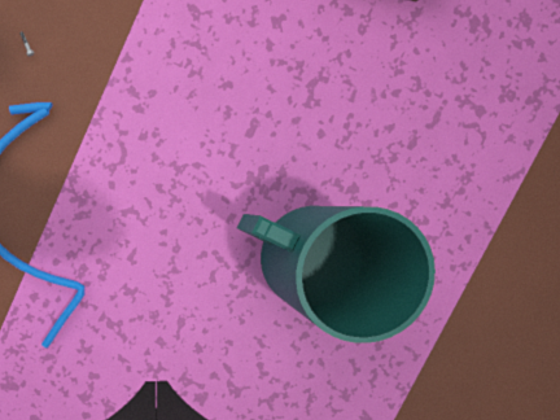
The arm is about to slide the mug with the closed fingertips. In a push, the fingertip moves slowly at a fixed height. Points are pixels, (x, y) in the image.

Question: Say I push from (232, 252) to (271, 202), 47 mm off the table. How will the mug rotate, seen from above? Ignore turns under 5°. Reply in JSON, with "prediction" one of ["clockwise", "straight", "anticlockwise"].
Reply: {"prediction": "clockwise"}
